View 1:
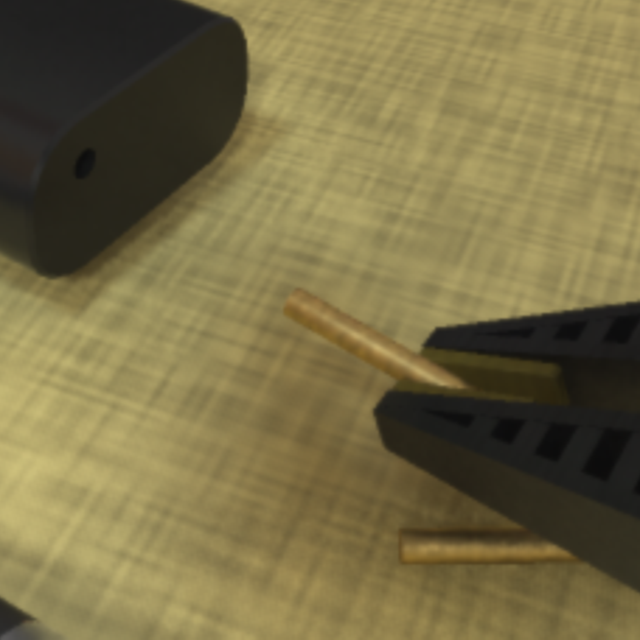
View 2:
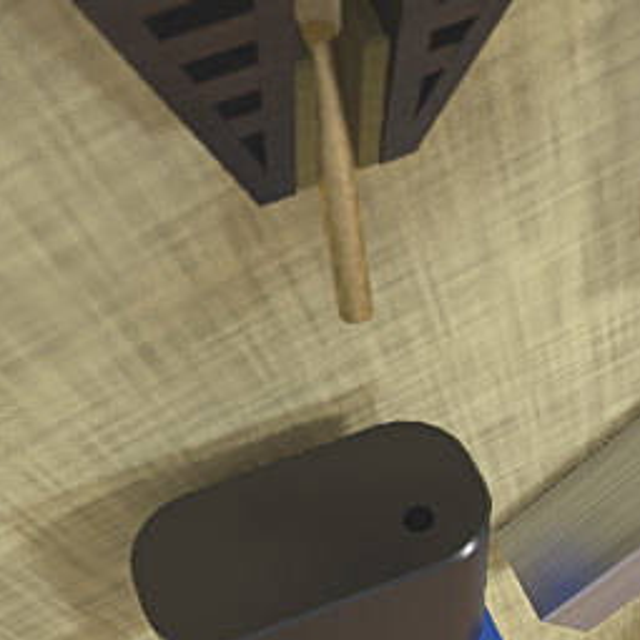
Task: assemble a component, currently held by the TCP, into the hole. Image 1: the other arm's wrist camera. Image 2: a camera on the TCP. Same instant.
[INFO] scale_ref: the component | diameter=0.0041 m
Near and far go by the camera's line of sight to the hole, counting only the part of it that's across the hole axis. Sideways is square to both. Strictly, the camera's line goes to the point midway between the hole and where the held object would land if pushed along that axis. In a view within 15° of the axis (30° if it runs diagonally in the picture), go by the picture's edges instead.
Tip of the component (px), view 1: x=292, y=301
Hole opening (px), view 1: x=85, y=164
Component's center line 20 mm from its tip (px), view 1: x=425, y=377
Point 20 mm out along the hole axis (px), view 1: x=202, y=218
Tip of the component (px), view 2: x=356, y=311
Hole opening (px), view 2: x=418, y=518
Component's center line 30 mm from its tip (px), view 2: x=318, y=56
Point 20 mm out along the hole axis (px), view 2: x=413, y=432
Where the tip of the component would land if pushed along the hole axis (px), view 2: x=374, y=472
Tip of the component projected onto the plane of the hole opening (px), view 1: x=100, y=209
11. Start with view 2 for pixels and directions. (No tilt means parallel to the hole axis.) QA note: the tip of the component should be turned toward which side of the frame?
Left
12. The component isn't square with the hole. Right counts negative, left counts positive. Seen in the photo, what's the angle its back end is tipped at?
1.7°
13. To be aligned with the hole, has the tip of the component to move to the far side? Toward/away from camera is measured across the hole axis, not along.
No
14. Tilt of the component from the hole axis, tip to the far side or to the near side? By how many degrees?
Near side, 5.3°
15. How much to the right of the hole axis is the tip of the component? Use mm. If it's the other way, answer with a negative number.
-6
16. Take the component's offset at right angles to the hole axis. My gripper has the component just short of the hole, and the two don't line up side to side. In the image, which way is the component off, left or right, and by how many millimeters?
Left, 6 mm
